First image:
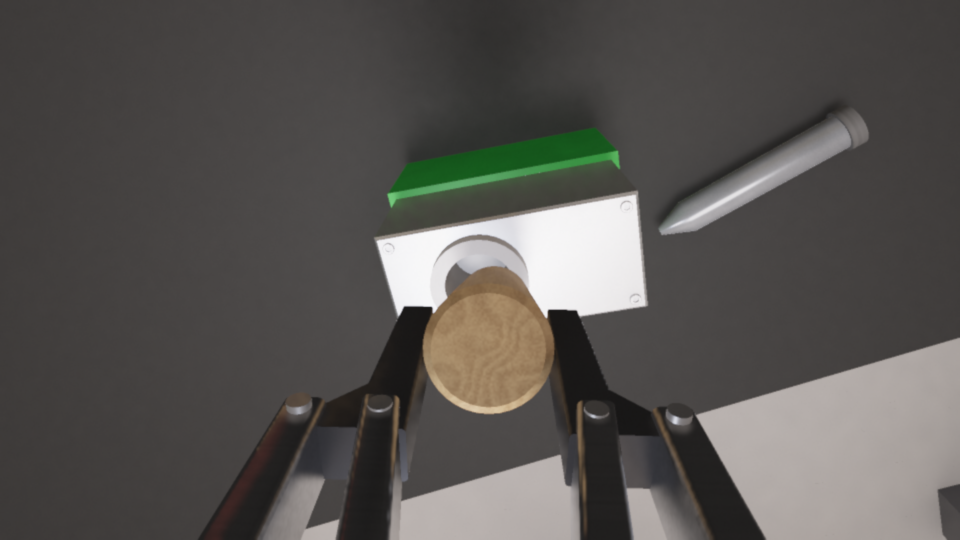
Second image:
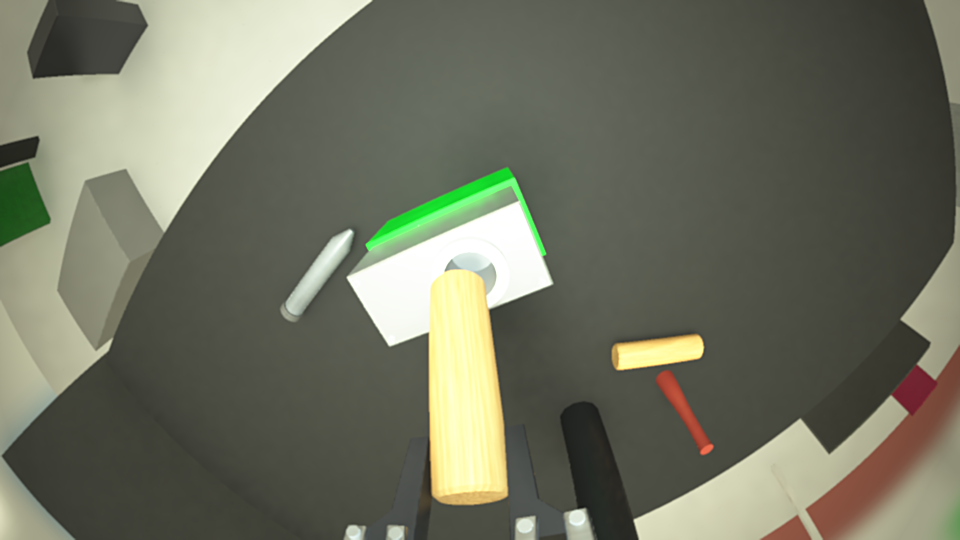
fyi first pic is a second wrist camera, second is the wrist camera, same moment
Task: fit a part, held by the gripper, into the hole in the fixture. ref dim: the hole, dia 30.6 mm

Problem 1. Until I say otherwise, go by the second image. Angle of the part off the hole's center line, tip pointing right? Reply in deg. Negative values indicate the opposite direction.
-8
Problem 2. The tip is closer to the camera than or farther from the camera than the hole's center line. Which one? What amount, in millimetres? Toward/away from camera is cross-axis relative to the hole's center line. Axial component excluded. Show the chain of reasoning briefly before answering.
The second image: tip at (457, 287), hole at (470, 276)
The first image: tip at (494, 301), hole at (479, 286)
Let g be the gap along the axis, d the offset away from the second image's camera, and s the offset to the right in the second image
s ≈ -6.2 mm
In the second image it looks 6.3 mm out along the axis: 0.4 g + 0.92 d + 0.03 s = 6.3
In the first image it looks 5.5 mm out along the axis: 0.43 g - 0.87 d - 0.25 s = 5.5
Solving: g = 12.5 mm, d = 1.6 mm
Final answer: farther, 1.6 mm
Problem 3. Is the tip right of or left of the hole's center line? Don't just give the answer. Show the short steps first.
Tip at (457, 287), hole at (470, 276)
Gap along the axis ≈ 12.5 mm
Pushed straight in, it lands at (459, 278)
Its miss has a component of 10.9 px left
Scale that way ≈ 1.77 px/mm
Offset = 10.9 / 1.77 = 6.2 mm
Final answer: left
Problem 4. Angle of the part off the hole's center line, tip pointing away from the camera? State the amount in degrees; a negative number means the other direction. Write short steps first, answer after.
If it were straight, the part would be seen about 25° from end-on
It's seen about 45° from end-on
Its back end leans 45 - 25 = 20° farther from the camera, so its tip points closer to the camera
Final answer: -20
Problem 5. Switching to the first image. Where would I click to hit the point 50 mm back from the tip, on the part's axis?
(492, 316)
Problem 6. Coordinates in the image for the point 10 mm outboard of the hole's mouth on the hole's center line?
(478, 297)
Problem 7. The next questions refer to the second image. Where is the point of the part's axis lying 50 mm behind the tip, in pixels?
(462, 367)
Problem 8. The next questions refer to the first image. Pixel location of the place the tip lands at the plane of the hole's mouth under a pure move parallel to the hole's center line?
(494, 288)
